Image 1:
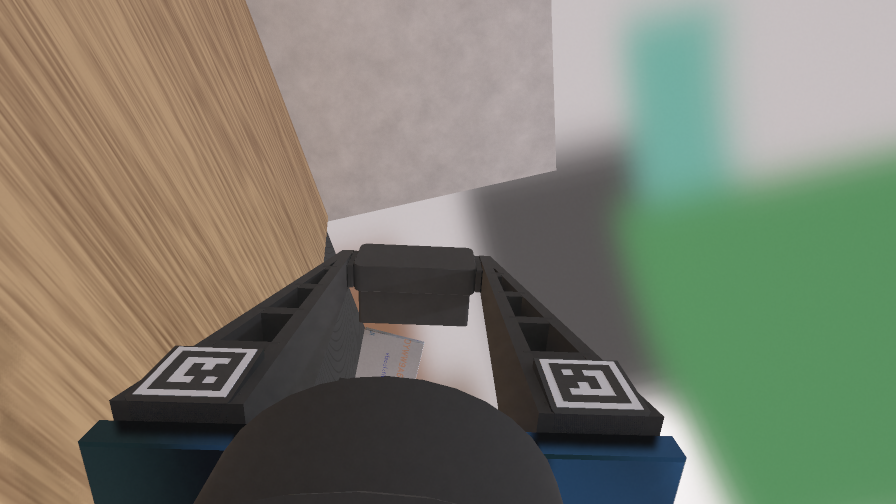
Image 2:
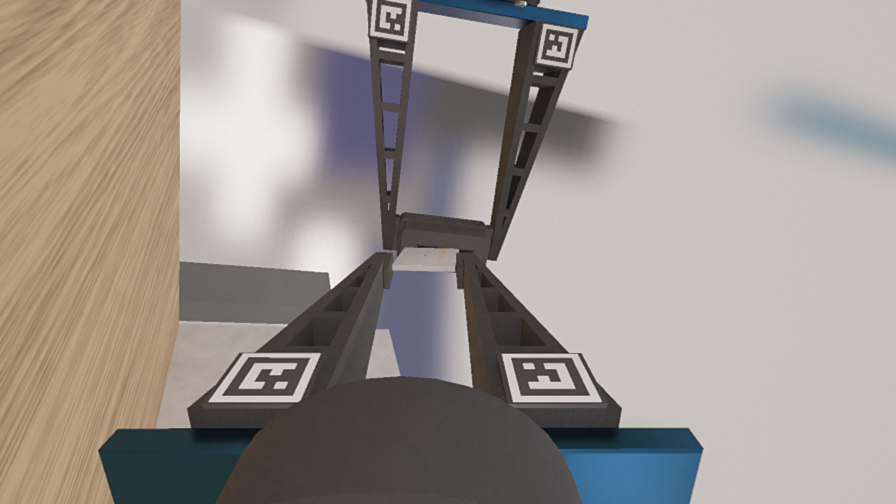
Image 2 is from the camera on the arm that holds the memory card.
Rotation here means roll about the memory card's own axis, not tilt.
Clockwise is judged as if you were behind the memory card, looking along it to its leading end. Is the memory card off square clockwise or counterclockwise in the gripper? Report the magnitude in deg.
0 deg
